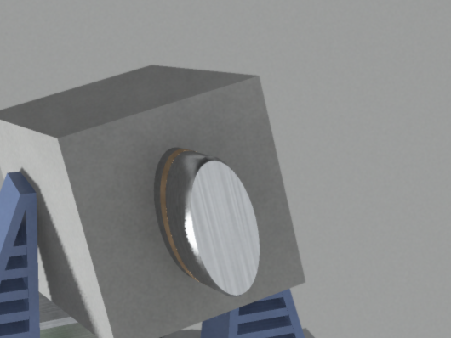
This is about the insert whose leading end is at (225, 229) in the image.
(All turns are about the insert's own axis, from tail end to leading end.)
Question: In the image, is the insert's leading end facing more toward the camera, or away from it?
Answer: toward
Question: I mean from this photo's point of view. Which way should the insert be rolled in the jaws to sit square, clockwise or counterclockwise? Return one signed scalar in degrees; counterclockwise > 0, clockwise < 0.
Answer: -11
